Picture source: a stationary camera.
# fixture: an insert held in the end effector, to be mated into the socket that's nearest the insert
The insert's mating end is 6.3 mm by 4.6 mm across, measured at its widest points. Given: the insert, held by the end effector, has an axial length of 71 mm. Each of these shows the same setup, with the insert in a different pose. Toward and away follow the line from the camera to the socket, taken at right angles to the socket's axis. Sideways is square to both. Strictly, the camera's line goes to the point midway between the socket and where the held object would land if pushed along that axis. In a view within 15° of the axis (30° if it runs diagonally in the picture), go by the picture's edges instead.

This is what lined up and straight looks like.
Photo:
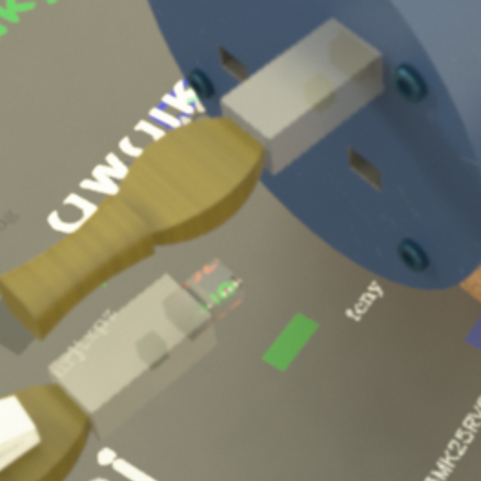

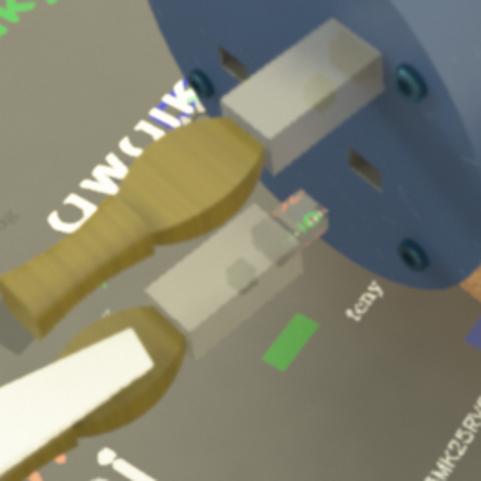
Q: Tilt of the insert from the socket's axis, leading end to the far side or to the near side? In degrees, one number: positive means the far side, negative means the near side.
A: 0.0

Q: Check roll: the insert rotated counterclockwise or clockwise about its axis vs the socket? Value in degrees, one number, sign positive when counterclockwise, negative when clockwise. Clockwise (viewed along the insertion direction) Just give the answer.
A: 0.0

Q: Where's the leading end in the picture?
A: [314, 208]

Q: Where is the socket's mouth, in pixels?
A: [364, 169]

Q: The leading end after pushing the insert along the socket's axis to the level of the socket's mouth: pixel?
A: [363, 169]

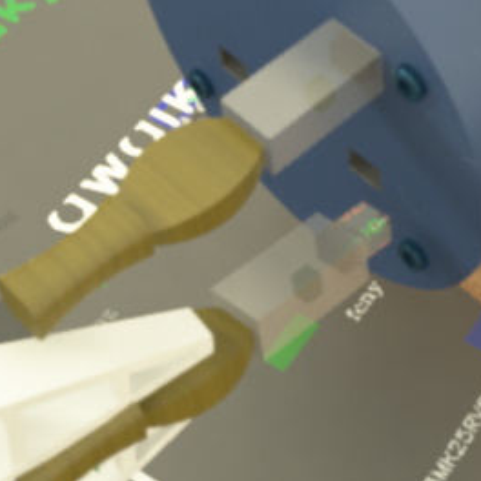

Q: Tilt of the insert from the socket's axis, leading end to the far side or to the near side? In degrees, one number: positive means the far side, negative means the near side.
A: 7.1

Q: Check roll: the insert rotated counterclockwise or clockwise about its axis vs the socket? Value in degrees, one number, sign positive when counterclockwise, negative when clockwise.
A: 11.7

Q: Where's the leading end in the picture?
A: [377, 220]

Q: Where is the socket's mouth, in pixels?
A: [364, 169]

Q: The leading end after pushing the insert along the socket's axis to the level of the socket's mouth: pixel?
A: [400, 201]

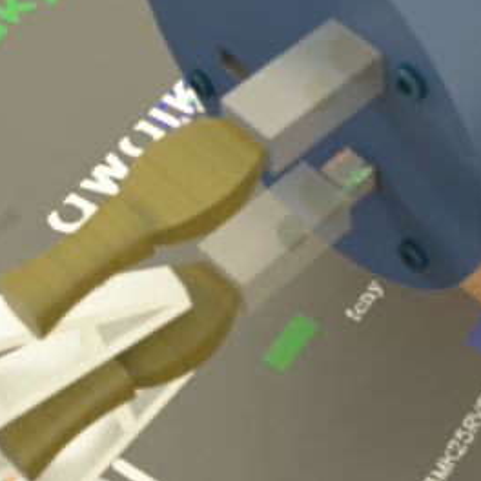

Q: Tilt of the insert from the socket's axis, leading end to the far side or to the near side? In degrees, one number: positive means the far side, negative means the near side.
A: -0.4

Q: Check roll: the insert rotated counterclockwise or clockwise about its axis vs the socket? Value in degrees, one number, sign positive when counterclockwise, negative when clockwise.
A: -0.1

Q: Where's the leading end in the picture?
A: [361, 165]

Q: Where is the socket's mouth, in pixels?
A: [364, 169]

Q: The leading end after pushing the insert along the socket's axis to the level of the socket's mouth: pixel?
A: [364, 163]

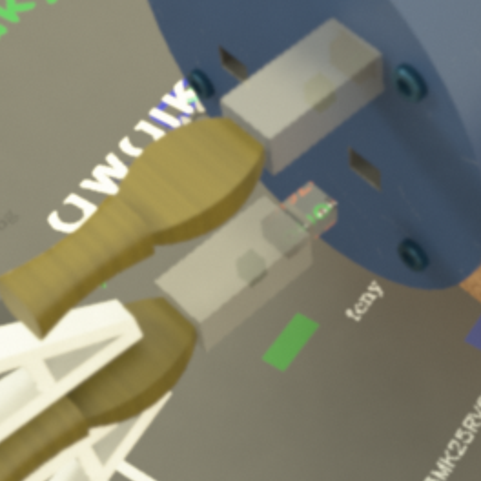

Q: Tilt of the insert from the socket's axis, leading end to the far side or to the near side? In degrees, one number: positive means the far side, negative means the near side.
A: -0.1

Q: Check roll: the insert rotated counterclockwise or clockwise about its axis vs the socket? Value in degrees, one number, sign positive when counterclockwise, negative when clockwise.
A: 0.0

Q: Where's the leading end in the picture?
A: [324, 200]

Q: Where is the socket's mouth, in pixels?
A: [364, 169]

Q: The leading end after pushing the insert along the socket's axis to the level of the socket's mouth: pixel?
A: [363, 168]

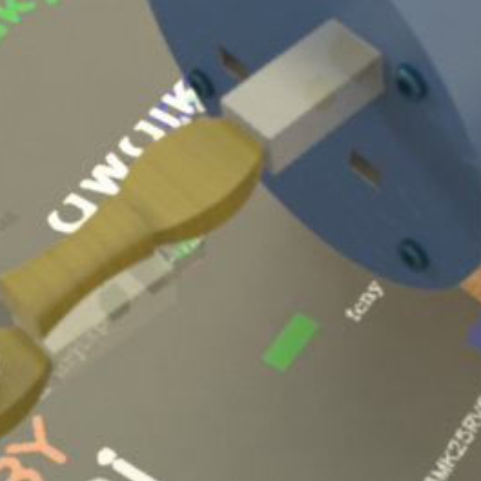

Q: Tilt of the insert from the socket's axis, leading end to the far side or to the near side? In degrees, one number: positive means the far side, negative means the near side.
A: 4.3

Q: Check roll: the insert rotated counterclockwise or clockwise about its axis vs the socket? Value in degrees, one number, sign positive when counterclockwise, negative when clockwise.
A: 0.0

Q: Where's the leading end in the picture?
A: [192, 236]

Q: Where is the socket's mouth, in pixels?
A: [364, 169]

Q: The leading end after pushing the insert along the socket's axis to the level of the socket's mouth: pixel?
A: [320, 137]

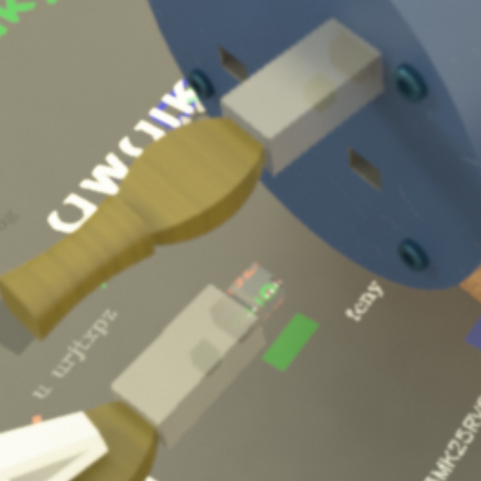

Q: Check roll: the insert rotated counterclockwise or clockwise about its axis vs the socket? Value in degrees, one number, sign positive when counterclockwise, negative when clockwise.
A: 1.6

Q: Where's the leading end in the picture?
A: [270, 279]

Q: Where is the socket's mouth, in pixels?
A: [364, 169]

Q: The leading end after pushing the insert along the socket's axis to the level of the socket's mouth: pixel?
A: [363, 202]

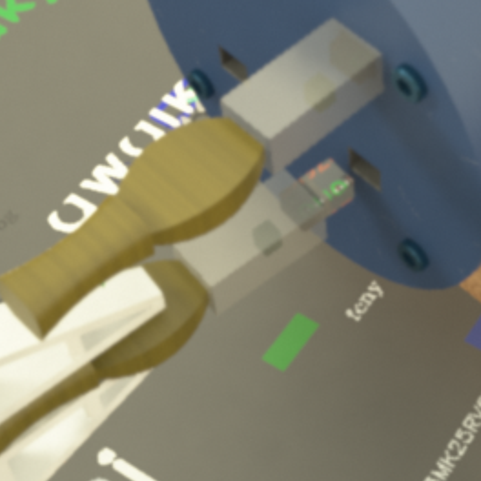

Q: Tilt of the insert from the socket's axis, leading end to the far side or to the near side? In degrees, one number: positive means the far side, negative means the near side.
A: -2.6

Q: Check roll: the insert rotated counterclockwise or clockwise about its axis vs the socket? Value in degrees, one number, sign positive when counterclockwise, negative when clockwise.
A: 0.0

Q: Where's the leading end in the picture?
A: [342, 177]

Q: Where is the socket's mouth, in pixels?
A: [364, 169]

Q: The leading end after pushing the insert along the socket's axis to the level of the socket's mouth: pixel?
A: [351, 170]
